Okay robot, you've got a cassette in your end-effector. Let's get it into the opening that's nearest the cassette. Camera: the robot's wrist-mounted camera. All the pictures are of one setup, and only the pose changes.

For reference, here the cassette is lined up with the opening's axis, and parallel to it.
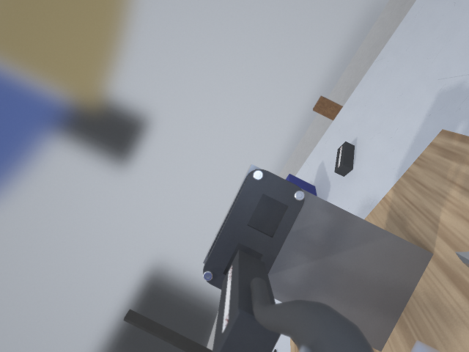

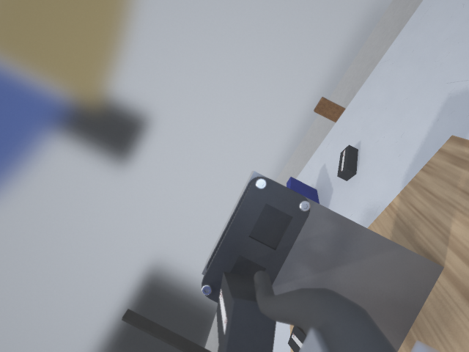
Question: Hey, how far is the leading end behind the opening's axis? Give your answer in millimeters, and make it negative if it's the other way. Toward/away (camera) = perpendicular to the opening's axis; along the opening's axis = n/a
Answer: +8.0
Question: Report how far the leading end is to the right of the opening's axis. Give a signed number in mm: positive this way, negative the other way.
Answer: -6.5
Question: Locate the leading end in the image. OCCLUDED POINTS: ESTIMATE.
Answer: (234, 293)
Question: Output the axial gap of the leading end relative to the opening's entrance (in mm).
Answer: 3.8 mm

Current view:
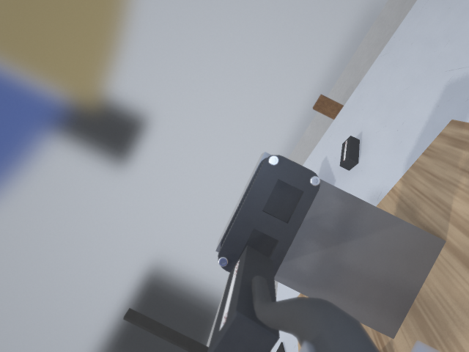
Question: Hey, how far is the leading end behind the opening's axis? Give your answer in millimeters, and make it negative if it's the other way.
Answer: +5.4
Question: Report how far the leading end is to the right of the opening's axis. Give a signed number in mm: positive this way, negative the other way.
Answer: -6.9
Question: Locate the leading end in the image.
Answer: (250, 266)
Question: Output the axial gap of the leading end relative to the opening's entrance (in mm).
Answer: 11.3 mm

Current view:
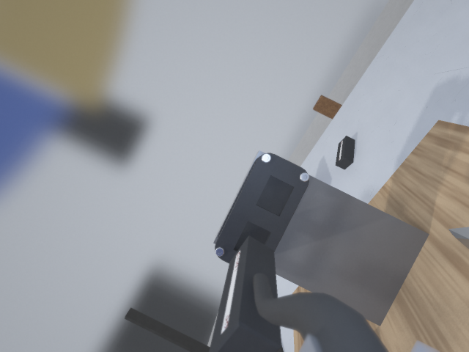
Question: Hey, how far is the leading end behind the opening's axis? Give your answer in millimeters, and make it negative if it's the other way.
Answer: +0.9
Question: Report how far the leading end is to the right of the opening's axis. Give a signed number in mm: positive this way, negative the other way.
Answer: -2.1
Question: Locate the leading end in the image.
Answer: (251, 255)
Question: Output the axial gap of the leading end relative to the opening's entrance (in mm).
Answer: 24.8 mm

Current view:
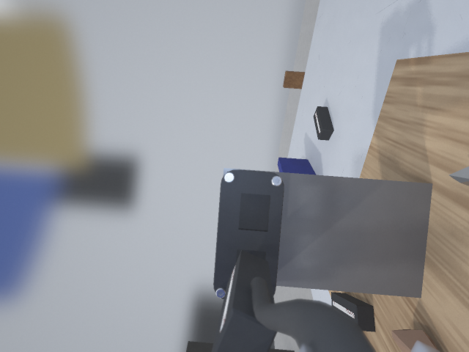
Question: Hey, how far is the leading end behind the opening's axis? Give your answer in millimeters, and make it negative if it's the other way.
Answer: -0.9
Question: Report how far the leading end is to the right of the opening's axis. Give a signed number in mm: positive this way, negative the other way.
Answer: -1.6
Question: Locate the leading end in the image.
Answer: (247, 271)
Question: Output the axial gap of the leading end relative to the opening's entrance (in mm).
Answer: 6.3 mm

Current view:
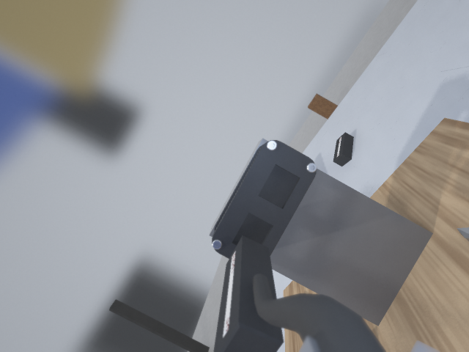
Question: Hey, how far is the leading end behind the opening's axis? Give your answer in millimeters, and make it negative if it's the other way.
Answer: +8.0
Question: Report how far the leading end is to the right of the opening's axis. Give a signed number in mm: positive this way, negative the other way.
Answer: -6.7
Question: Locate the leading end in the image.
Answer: (247, 255)
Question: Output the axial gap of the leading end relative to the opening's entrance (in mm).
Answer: 13.1 mm

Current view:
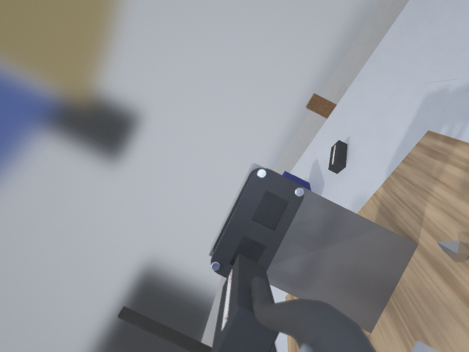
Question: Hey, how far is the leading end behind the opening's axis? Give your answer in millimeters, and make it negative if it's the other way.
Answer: +2.7
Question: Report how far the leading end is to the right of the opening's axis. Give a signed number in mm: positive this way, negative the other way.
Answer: -4.8
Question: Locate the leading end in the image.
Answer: (243, 275)
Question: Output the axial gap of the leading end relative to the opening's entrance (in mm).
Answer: 25.1 mm

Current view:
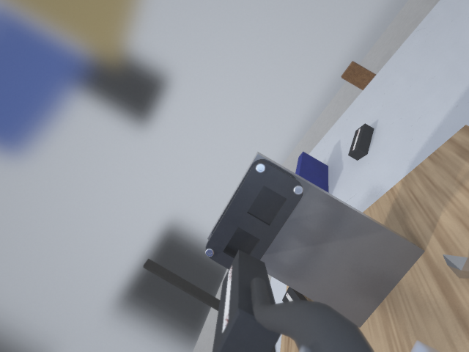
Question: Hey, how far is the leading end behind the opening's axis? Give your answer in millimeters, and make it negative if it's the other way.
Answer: +1.7
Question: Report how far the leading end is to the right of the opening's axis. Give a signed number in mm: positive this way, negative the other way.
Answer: +3.8
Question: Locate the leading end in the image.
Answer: (243, 271)
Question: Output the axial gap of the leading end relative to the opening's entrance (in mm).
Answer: 29.9 mm
